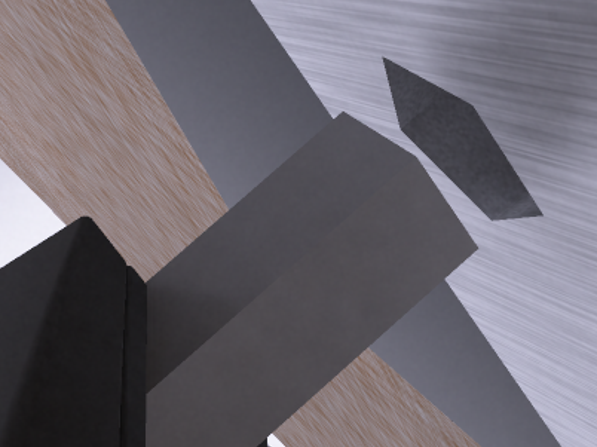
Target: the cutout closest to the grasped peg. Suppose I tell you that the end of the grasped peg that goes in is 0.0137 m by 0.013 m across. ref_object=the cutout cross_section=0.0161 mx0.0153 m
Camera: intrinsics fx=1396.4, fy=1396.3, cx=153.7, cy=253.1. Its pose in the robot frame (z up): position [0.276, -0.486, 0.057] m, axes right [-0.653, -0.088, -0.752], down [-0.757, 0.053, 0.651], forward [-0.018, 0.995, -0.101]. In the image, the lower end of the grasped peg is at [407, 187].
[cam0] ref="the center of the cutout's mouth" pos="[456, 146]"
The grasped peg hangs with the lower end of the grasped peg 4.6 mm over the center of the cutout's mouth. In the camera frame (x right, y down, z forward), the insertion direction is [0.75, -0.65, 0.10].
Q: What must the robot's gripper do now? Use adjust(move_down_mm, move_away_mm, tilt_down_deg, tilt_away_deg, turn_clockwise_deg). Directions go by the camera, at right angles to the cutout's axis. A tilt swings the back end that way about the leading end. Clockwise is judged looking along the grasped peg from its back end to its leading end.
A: adjust(0.1, -0.4, 0, 0, 0)
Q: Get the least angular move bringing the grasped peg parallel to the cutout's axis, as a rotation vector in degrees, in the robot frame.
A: [0, 0, 0]
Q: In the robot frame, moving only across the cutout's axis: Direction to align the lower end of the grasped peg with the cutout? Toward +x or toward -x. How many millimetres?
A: -x, 0.1 mm
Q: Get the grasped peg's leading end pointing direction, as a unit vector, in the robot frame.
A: [0.00, 0.00, -1.00]
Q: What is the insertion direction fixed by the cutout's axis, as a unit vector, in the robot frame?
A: [0.00, 0.00, -1.00]
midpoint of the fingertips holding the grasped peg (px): [154, 379]
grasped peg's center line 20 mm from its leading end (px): [198, 371]
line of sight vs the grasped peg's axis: 75°
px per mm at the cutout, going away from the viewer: 4.4
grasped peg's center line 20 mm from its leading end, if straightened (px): [198, 371]
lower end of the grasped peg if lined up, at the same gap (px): [409, 187]
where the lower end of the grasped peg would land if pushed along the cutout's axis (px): [454, 146]
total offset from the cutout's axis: 0.4 mm
